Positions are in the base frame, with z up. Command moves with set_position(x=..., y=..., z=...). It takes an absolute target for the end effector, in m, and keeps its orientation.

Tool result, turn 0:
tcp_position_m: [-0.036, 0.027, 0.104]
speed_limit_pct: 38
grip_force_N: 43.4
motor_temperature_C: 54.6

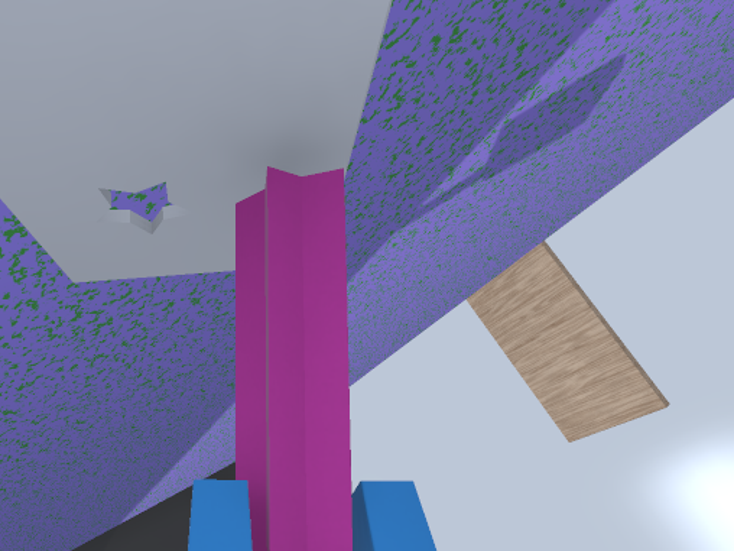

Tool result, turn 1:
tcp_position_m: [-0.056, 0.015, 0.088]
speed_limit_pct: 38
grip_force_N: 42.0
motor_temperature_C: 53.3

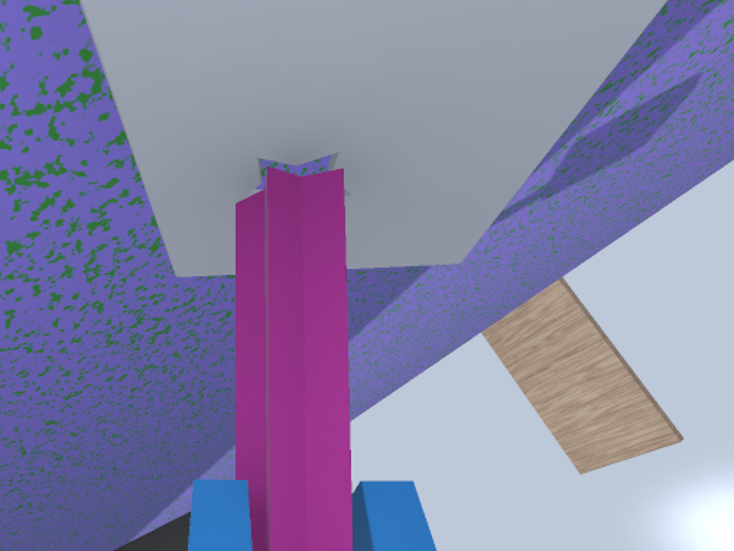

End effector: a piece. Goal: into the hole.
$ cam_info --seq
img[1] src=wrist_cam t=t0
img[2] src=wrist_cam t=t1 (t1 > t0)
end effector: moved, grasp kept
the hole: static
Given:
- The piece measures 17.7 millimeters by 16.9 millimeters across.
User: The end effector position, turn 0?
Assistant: [-0.036, 0.027, 0.104]
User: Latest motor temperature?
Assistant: 53.3 C
